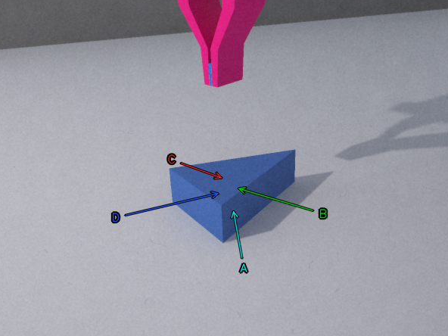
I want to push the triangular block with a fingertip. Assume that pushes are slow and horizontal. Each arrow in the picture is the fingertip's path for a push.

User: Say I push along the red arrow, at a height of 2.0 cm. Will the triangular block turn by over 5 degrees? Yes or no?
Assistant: Yes
